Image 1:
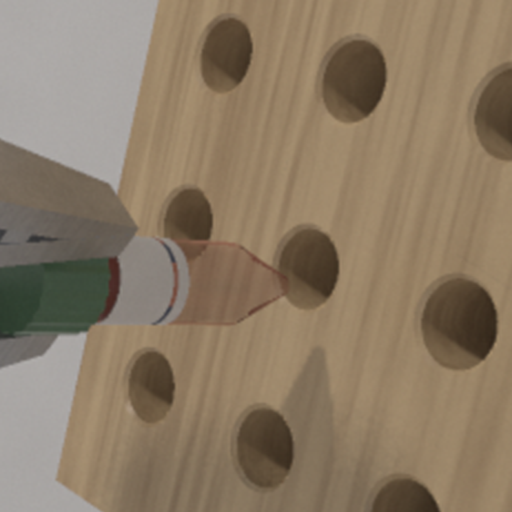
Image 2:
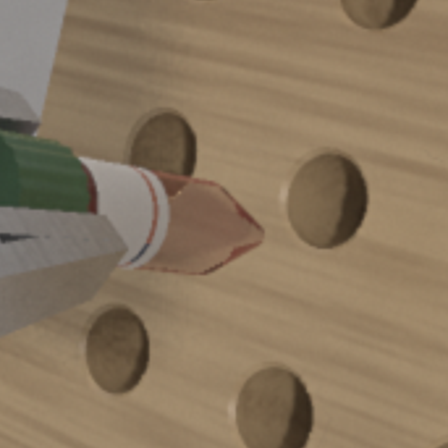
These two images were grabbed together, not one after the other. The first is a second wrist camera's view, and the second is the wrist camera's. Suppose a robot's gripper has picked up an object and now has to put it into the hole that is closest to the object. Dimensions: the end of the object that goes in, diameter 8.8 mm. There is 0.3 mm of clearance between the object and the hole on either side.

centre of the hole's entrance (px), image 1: [304, 269]
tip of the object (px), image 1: [282, 285]
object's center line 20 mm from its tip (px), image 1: [138, 280]
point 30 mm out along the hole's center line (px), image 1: [97, 250]
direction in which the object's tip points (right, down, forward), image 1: [0.83, 0.03, 0.56]
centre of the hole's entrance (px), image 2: [323, 200]
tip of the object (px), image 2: [255, 235]
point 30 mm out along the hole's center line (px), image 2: [114, 167]
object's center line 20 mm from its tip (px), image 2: [108, 214]
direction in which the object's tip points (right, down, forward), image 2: [0.75, 0.11, 0.66]
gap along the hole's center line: 7 mm
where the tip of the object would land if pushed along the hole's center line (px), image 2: [302, 241]
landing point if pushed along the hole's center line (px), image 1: [329, 289]

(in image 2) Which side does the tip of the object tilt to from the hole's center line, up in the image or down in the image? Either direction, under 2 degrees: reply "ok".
ok

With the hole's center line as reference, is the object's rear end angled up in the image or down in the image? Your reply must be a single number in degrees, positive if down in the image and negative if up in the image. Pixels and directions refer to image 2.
-0.5

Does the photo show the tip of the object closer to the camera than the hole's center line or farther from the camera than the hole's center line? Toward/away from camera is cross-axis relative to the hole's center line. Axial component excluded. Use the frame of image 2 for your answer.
farther

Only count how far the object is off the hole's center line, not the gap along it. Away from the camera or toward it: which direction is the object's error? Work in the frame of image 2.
Away from the camera.

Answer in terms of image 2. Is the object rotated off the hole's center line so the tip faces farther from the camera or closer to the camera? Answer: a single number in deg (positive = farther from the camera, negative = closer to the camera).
-1.8

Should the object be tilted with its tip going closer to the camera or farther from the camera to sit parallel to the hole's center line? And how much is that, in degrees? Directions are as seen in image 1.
0.7 degrees farther
